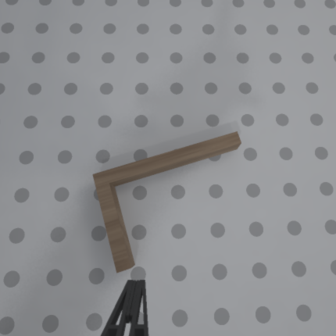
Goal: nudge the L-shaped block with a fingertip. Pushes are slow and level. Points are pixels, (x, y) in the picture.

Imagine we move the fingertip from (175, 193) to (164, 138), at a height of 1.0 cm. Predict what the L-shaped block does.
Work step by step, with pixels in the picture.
In the picture, it goes mostly up.
The center of mass is at (151, 183).
The push's line passes right of the center of mass.
Pushing up, right of the center of mass, turns it counterclockwise.
Answer: It slides, and turns counterclockwise by about 15° (seen from above).
